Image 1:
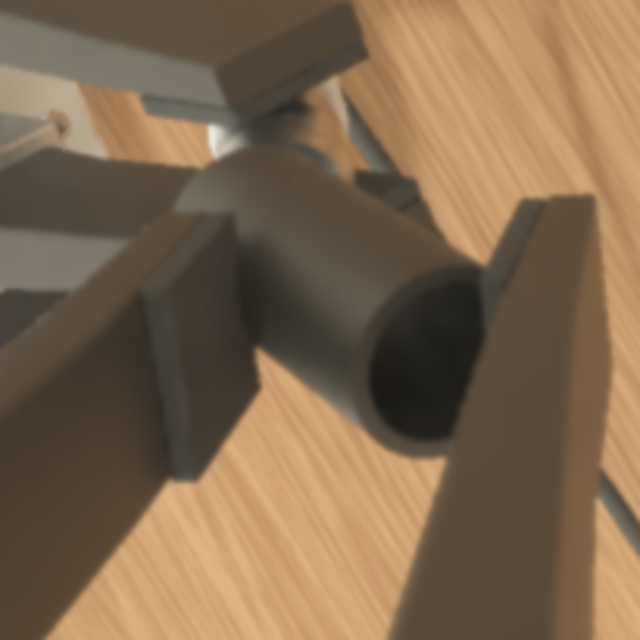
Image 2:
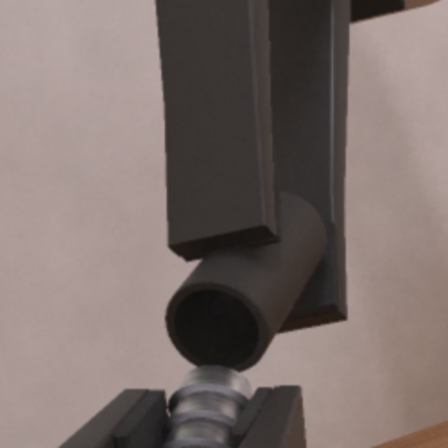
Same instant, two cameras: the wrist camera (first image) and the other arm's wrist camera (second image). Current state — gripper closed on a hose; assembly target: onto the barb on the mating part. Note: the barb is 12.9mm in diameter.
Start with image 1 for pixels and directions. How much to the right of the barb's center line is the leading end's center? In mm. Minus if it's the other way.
-3.6
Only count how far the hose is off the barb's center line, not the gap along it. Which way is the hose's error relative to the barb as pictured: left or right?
Left
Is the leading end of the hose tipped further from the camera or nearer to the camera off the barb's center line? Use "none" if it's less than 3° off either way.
none
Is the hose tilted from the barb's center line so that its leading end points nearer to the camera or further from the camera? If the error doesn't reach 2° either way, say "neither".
neither
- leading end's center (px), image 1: x=253, y=228
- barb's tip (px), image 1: x=289, y=192
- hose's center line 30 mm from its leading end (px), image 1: x=405, y=334
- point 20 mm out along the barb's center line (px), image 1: x=300, y=266
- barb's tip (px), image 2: x=217, y=387
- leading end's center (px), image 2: x=216, y=328
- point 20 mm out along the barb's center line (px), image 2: x=236, y=290
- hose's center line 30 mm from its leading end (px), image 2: x=271, y=249
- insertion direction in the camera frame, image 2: [0.00, 0.75, -0.66]
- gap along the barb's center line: 8.5 mm
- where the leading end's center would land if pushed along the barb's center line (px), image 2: x=207, y=371
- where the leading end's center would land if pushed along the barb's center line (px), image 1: x=250, y=198
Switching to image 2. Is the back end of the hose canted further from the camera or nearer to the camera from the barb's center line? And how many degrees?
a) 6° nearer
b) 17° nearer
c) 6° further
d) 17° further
d
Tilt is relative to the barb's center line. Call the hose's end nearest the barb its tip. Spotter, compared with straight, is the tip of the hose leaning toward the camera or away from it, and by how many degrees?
Toward the camera, 17°
